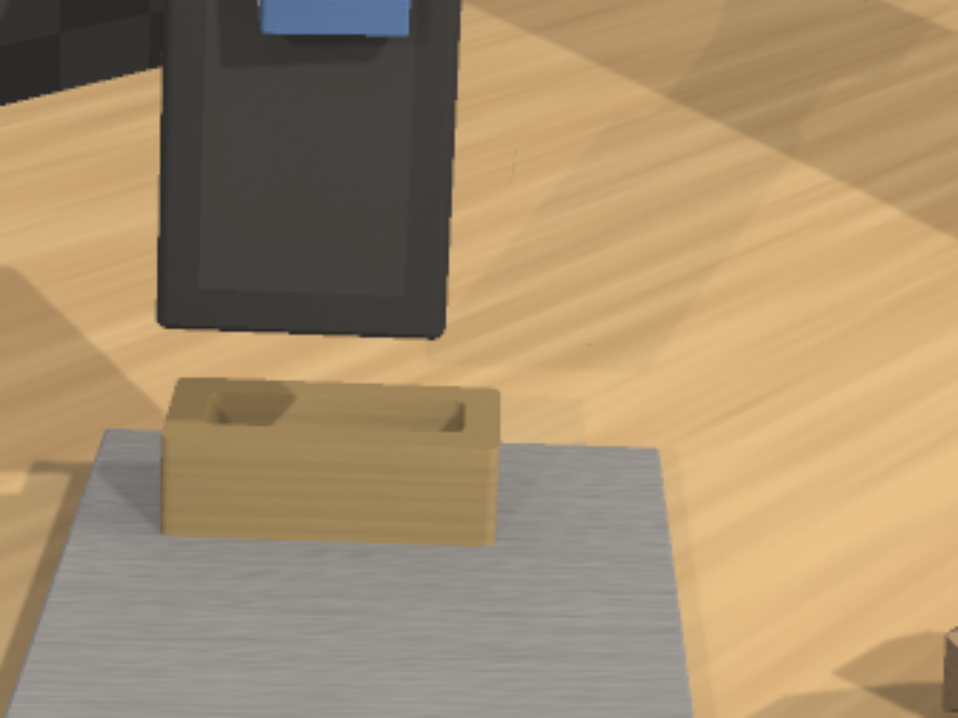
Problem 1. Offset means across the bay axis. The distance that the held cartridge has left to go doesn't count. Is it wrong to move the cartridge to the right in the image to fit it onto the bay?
No
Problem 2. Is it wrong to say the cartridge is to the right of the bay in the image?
Yes
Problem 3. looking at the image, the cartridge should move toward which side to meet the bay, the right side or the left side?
the right side
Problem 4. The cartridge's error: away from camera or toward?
Toward the camera.
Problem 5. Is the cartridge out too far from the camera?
No
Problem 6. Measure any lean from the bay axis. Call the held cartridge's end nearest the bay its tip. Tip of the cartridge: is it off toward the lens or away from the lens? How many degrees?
Toward the lens, 4°
